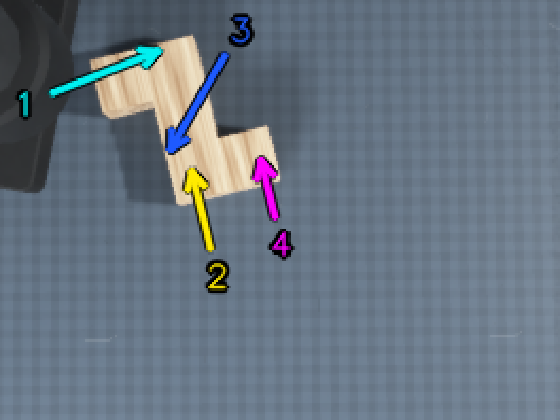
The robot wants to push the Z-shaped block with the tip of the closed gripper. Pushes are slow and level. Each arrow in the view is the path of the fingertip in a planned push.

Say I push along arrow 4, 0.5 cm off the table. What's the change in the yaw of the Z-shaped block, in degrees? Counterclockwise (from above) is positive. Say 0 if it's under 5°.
19
